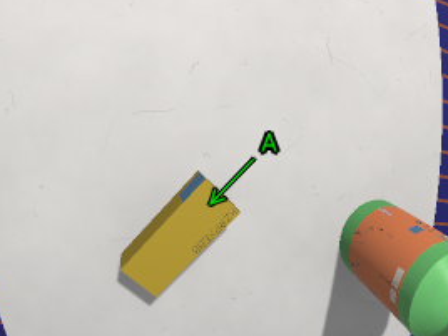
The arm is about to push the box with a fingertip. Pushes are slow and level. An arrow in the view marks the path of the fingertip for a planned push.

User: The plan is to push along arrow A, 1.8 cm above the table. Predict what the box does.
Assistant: It slides along with almost no turn.
